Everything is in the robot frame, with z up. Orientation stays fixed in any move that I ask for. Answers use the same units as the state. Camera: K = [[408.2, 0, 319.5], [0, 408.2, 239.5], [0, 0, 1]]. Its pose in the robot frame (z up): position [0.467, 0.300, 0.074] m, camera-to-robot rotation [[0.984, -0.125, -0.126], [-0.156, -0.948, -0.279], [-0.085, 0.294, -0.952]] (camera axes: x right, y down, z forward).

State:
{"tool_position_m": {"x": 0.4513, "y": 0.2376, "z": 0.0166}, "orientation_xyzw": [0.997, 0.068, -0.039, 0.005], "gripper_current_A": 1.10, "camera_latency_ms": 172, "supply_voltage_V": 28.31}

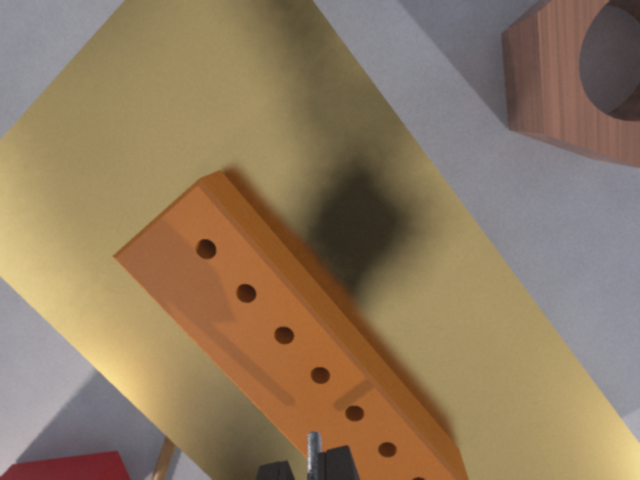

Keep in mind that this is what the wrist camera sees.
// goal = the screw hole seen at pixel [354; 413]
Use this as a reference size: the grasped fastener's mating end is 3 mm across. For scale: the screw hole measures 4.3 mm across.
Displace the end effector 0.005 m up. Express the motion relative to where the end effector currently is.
{"x": 0.0000, "y": 0.0000, "z": 0.0050}
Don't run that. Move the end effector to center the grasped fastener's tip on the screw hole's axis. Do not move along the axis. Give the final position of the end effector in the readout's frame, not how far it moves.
{"x": 0.4603, "y": 0.2396, "z": 0.0166}
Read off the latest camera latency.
172 ms
